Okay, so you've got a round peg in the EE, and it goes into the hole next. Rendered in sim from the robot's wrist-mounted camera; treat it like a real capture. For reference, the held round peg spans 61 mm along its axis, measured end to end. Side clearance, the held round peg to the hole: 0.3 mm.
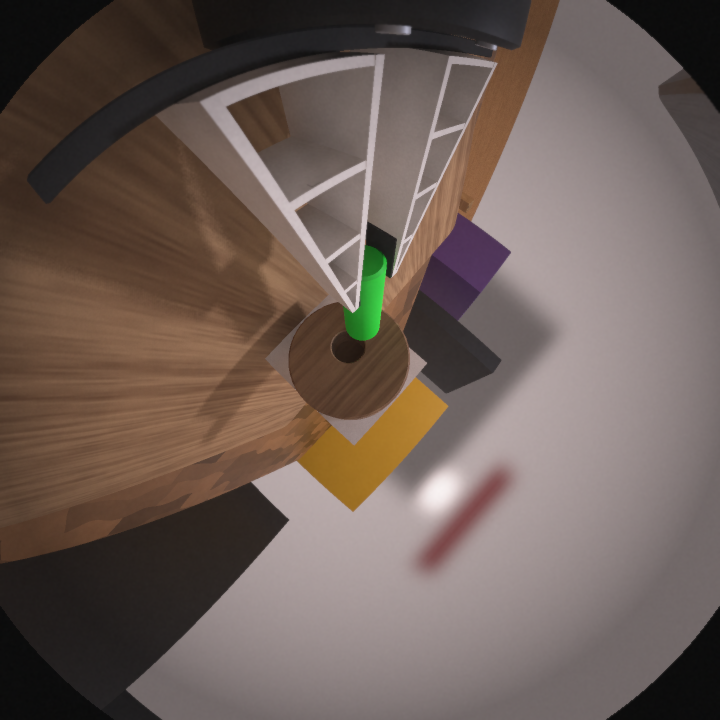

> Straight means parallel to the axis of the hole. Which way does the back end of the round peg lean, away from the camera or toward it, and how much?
Away from the camera, 6 degrees.
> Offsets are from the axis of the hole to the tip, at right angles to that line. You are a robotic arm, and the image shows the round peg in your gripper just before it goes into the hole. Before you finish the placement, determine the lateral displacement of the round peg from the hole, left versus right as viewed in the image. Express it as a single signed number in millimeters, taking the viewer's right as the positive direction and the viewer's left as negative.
+10.2 mm
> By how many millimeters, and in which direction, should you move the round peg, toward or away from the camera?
8.8 mm toward the camera
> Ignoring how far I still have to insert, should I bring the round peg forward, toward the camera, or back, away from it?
I should bring it forward.
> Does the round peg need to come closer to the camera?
Yes.
